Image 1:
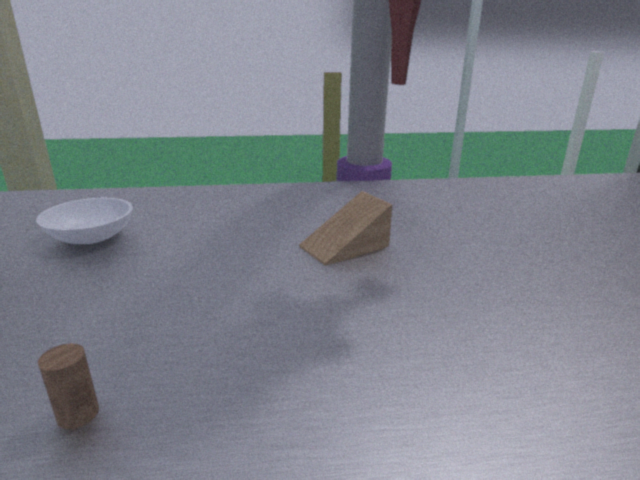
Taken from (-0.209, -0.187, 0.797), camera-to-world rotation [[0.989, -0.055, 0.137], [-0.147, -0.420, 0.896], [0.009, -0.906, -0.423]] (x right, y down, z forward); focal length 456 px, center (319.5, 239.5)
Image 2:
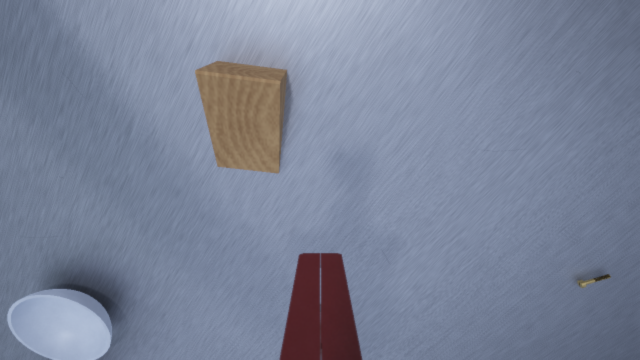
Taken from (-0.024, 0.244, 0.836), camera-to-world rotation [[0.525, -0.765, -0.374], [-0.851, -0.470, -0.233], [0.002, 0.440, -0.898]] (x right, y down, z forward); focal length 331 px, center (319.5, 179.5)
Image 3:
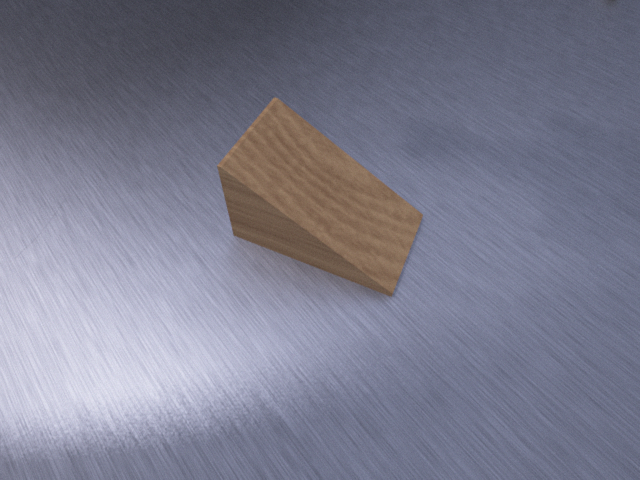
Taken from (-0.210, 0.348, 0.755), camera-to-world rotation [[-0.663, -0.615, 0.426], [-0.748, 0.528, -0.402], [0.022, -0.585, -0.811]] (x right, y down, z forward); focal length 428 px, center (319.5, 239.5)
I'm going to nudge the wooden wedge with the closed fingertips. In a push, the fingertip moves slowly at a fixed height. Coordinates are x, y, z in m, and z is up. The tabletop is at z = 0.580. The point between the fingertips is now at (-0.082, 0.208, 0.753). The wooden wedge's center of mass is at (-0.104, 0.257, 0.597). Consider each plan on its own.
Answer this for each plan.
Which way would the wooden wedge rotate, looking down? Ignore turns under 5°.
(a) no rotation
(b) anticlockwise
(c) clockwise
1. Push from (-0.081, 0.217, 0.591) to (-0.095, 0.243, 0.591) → a
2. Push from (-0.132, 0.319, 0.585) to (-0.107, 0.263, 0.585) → a
